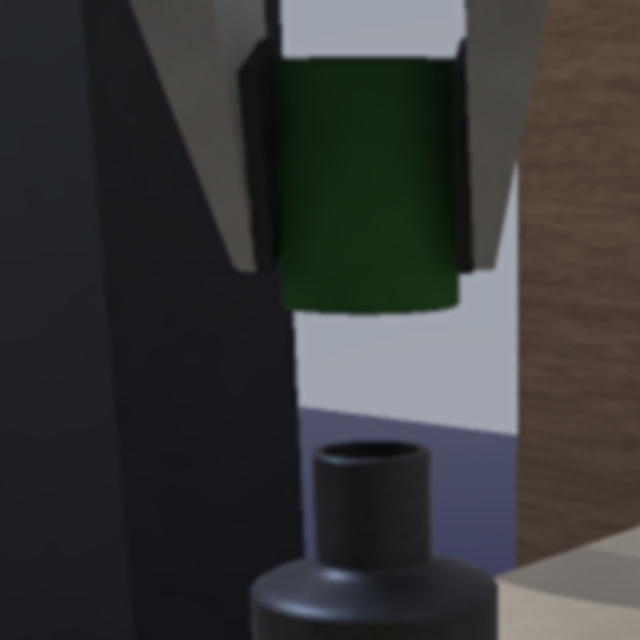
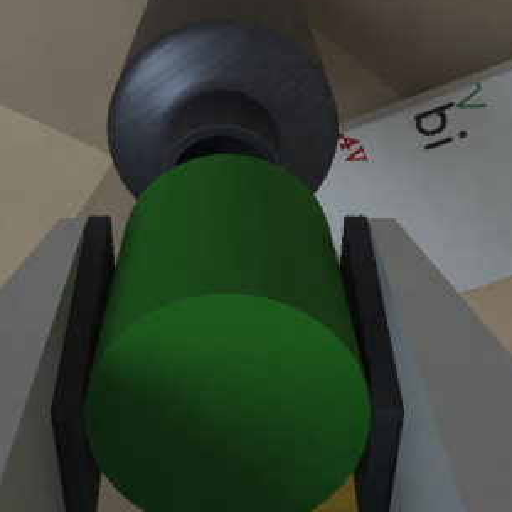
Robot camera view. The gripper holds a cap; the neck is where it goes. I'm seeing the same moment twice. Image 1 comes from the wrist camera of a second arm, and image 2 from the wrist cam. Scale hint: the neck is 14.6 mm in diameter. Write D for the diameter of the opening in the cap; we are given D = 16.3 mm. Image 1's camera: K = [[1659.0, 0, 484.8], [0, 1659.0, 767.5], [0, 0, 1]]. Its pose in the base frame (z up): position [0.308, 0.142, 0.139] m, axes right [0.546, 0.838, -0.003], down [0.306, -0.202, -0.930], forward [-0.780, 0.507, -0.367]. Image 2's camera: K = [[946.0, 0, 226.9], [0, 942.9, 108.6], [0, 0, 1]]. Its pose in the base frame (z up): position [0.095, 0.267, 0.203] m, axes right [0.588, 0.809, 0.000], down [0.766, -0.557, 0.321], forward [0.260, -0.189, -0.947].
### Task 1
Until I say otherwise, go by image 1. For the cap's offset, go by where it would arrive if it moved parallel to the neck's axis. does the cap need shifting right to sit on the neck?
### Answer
no

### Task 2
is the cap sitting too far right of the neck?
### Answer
yes

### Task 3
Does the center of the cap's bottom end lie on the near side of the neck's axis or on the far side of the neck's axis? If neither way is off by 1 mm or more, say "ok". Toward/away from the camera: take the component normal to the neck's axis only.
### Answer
ok

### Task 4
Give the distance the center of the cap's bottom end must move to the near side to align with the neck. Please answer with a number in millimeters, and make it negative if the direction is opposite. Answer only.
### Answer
-0.1
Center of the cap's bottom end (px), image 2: (227, 250)
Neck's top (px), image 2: (222, 182)
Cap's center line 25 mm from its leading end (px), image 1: (365, 77)
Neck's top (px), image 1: (371, 449)
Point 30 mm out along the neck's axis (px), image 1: (363, 190)
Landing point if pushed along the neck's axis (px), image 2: (227, 183)
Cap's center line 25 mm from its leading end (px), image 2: (227, 403)
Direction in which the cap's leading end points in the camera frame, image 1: [0.00, 0.93, 0.37]
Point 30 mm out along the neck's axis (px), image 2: (220, 318)
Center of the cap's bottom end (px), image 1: (372, 305)
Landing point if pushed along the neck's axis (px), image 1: (375, 449)
